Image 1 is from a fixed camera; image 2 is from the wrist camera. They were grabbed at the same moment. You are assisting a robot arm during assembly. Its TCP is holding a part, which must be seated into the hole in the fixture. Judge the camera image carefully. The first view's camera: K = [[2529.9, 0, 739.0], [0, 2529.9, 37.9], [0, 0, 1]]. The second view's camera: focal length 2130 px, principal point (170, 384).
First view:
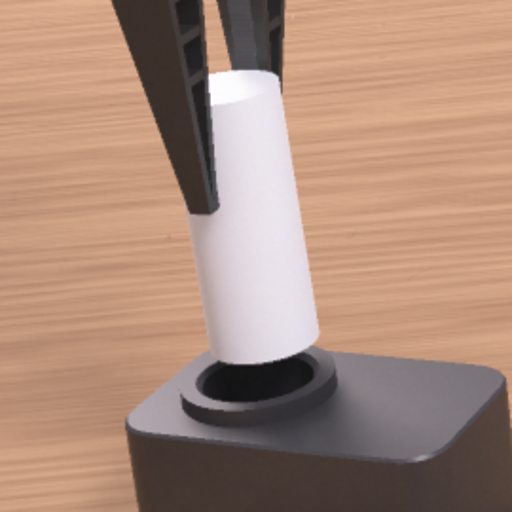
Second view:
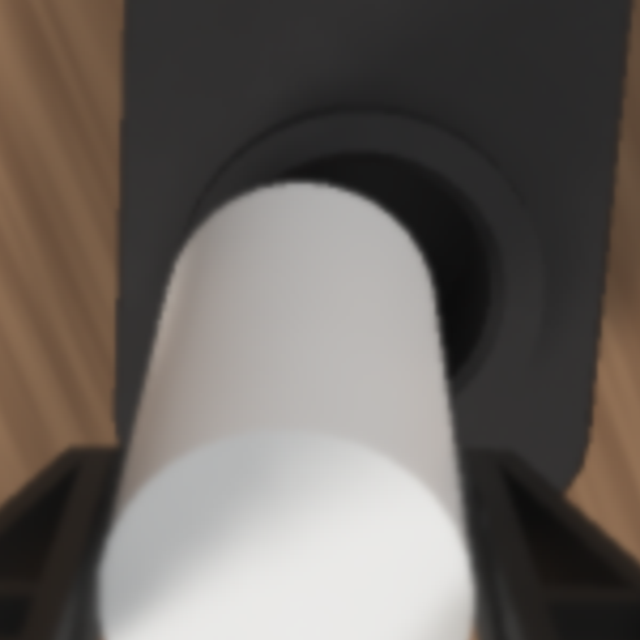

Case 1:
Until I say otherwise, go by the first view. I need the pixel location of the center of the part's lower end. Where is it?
(264, 341)
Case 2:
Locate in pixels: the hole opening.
(257, 375)
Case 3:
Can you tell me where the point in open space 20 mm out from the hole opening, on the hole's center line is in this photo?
(245, 286)
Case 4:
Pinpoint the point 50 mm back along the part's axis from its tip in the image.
(226, 114)
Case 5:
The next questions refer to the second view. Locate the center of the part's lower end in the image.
(300, 312)
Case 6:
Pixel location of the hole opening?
(359, 294)
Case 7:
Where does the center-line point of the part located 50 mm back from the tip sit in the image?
(286, 563)
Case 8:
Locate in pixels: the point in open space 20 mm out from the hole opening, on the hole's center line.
(366, 363)
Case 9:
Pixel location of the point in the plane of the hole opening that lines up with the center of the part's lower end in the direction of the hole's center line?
(300, 296)
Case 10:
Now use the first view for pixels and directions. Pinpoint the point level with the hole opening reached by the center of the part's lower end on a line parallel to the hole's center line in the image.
(268, 364)
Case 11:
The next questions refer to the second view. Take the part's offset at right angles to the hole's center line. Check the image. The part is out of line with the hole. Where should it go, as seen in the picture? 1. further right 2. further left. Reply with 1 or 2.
1
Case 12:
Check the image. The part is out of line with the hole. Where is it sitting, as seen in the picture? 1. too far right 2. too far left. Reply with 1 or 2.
2
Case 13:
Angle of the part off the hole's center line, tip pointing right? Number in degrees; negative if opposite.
1.3
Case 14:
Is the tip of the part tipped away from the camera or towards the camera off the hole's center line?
Towards
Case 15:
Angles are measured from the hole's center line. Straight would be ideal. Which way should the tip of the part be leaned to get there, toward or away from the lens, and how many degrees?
Away from the lens, 2.3°
